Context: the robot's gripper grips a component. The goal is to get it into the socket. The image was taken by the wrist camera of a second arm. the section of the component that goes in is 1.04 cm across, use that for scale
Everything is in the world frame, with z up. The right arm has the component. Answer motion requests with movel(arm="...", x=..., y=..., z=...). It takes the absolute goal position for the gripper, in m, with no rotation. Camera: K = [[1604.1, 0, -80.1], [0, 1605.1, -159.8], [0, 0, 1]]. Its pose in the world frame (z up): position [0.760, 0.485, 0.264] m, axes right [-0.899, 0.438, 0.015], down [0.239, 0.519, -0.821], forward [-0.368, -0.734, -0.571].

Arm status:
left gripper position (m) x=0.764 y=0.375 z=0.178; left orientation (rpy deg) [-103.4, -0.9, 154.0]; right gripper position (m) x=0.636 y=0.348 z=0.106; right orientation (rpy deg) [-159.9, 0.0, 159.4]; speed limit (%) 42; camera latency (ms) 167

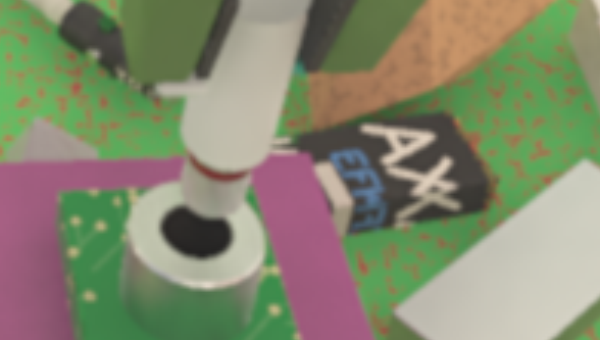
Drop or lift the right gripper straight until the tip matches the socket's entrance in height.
movel(arm="right", x=0.636, y=0.348, z=0.093)

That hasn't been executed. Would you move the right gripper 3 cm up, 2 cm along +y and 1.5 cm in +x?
movel(arm="right", x=0.651, y=0.368, z=0.136)
